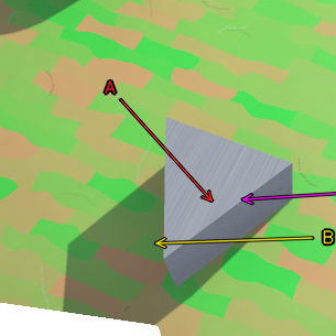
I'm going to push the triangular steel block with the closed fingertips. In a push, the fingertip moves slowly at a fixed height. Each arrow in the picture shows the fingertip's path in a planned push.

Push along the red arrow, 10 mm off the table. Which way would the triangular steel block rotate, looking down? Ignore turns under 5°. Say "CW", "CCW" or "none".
CW
